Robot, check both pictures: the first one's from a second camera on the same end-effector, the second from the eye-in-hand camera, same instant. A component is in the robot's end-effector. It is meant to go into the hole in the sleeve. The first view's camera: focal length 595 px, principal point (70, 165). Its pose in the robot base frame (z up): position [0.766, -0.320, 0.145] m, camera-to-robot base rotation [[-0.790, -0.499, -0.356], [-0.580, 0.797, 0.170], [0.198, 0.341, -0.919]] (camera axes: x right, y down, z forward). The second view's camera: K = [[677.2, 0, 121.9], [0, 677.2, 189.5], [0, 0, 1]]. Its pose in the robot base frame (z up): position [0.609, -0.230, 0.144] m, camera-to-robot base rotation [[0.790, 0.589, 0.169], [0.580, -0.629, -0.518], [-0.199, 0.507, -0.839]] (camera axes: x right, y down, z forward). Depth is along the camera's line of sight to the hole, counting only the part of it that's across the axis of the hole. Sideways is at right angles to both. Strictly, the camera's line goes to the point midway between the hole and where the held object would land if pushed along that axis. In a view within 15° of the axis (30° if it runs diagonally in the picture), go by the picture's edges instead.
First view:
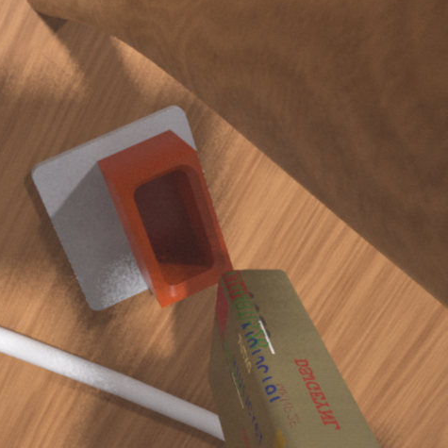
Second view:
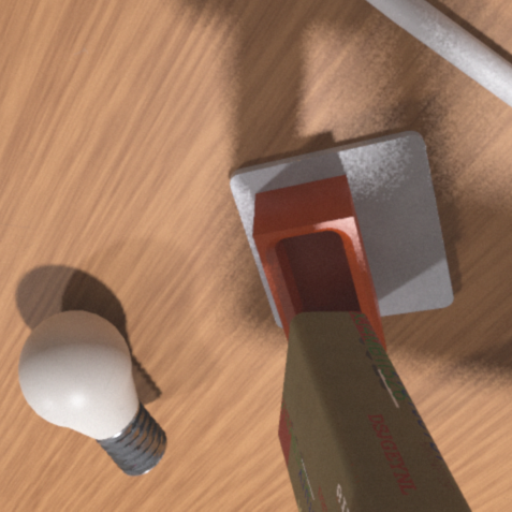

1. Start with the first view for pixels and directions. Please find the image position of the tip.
(245, 328)

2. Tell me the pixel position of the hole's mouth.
(178, 233)

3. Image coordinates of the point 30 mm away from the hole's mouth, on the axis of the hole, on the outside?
(232, 300)

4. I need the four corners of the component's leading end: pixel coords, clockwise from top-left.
(219, 268), (288, 267), (268, 382), (206, 383)

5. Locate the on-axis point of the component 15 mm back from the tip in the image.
(267, 385)

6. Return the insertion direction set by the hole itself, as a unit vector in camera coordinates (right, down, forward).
[-0.20, -0.34, 0.92]

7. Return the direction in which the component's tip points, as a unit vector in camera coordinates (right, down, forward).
[0.00, -0.43, 0.90]

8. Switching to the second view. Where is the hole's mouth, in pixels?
(321, 295)

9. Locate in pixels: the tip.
(320, 379)

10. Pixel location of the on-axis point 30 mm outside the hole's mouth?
(329, 399)

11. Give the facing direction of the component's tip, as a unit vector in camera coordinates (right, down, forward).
[0.00, -0.43, 0.90]

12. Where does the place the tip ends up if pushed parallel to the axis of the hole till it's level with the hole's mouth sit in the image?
(313, 272)

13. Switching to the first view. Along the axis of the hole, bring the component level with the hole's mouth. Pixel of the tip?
(186, 254)

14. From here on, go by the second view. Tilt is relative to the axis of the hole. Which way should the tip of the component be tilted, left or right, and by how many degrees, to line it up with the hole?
Right, 12 degrees

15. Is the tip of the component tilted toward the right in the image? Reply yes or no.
no

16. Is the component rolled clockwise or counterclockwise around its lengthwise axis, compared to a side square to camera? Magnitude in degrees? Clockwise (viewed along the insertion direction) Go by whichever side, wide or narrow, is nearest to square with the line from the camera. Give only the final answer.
clockwise, 22 deg

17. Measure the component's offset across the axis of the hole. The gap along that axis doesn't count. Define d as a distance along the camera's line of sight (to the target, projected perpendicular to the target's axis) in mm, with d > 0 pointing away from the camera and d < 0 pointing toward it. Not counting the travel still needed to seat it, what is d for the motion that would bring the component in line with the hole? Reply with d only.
7

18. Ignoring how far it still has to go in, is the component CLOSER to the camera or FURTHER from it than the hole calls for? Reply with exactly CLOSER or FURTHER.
CLOSER

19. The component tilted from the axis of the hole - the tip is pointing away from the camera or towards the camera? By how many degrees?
away, 3 deg

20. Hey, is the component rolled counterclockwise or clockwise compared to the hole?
clockwise
